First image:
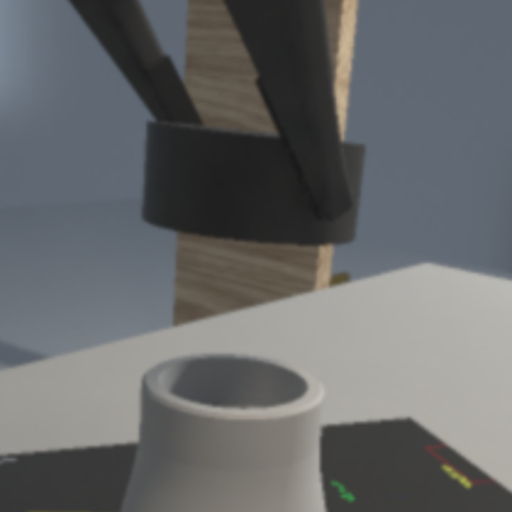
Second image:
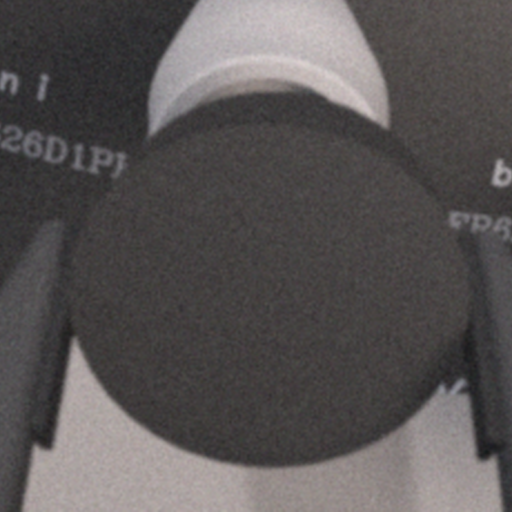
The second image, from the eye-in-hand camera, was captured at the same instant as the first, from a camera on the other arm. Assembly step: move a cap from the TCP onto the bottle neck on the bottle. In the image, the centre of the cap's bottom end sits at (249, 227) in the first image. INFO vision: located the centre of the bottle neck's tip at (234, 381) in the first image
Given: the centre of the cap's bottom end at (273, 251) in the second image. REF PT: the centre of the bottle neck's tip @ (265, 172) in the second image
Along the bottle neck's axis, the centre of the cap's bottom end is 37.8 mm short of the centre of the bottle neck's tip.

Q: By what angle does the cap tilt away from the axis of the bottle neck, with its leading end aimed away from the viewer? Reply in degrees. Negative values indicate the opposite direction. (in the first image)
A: -2
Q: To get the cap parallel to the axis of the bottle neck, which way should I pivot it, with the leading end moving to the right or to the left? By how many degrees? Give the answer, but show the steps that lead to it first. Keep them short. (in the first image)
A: Leading end at (249, 227)
20 mm back along its center line: (257, 138)
If it were straight, that would be at (256, 138)
The difference has a component of 1.5 px to the right
At about 4.52 px/mm, that's 1.5 / 4.52 = 0.3 mm
Its tail end leans asin(0.3 / 20) = 1° that way, so its leading end points to the left
Answer: 1° right
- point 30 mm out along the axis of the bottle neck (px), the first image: (242, 259)
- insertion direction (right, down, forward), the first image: [-0.09, 0.95, 0.29]
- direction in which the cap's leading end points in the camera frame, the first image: [-0.11, 0.96, 0.25]
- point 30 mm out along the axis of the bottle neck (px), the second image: (262, 233)
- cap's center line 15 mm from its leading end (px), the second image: (269, 291)
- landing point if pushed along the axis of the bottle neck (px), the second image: (274, 171)
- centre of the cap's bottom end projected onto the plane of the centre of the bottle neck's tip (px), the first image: (238, 383)
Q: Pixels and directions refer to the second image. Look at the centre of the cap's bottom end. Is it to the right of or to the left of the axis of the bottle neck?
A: right
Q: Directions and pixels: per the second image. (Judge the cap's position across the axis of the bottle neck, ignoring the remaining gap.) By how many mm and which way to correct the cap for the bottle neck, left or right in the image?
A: 1.7 mm left
